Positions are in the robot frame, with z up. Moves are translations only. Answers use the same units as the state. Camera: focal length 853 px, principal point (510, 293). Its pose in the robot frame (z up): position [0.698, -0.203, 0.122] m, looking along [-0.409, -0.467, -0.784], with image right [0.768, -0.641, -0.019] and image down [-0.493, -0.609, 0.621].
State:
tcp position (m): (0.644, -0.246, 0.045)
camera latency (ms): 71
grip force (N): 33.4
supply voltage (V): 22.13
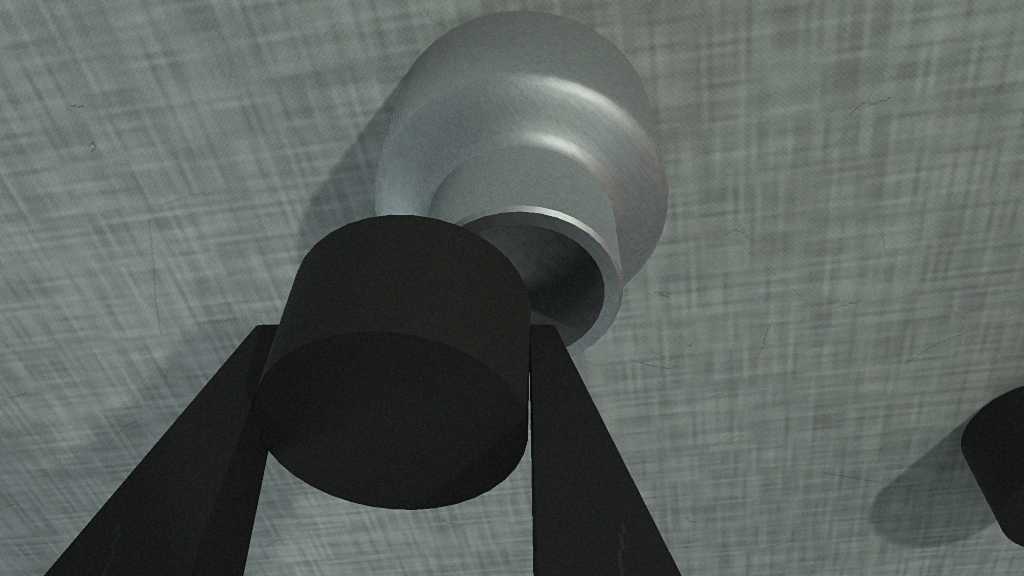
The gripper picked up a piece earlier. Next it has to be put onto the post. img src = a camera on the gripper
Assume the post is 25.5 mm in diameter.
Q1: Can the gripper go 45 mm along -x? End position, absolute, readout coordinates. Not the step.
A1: (0.599, -0.246, 0.045)
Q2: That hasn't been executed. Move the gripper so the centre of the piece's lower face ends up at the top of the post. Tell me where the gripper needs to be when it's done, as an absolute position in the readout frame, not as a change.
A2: (0.655, -0.253, 0.044)
